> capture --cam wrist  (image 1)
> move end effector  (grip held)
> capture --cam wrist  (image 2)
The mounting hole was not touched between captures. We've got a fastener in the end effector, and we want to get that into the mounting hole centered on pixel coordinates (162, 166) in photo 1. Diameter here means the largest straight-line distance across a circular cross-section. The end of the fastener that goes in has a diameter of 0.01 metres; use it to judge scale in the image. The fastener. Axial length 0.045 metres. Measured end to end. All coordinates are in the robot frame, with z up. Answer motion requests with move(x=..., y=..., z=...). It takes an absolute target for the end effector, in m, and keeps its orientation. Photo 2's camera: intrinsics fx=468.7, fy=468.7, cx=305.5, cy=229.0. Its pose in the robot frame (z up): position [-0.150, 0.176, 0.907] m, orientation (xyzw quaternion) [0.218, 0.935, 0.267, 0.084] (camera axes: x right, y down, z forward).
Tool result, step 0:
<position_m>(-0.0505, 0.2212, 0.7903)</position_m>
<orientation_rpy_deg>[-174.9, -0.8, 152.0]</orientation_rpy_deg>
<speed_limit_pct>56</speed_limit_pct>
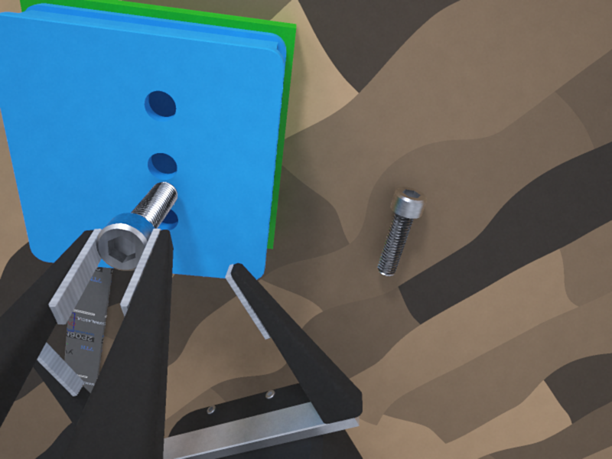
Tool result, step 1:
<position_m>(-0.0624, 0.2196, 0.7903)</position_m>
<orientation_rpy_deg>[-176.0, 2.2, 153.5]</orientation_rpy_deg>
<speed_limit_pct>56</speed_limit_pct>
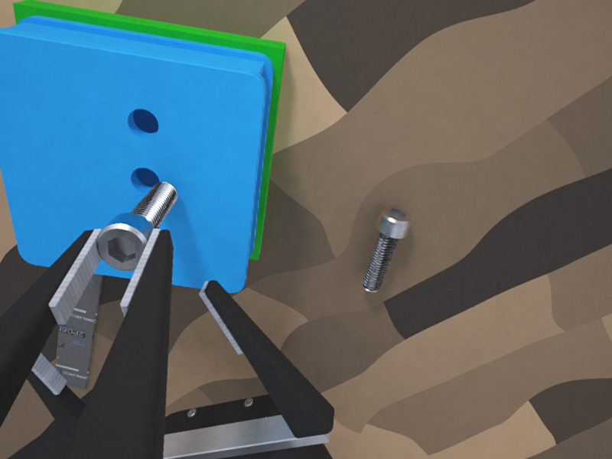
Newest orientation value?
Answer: [-176.0, 2.2, 153.5]
